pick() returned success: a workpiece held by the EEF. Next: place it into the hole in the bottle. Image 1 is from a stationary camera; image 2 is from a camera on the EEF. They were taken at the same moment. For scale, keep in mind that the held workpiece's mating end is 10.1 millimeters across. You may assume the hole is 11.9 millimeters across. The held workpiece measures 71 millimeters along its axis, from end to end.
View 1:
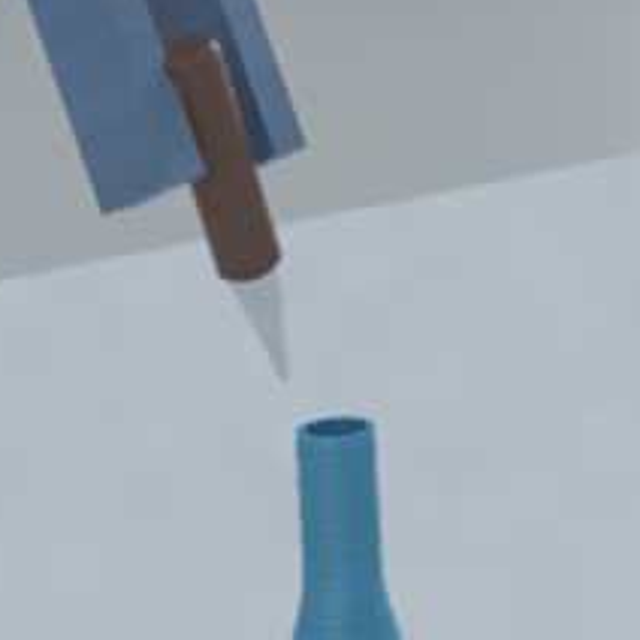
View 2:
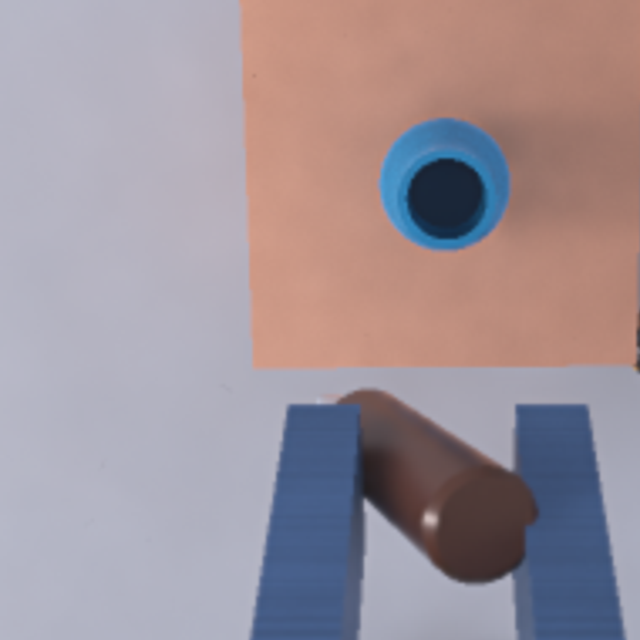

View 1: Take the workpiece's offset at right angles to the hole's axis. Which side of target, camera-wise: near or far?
Far.
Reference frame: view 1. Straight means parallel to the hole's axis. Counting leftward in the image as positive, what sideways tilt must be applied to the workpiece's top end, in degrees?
-12°
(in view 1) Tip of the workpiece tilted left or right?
Right
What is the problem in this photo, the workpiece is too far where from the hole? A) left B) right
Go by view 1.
A
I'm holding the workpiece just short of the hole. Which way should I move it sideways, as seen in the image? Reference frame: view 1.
Right.
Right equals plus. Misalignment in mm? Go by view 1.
-8.7 mm
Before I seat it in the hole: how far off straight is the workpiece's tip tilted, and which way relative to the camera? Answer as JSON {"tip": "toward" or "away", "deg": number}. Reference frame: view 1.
{"tip": "away", "deg": 13}
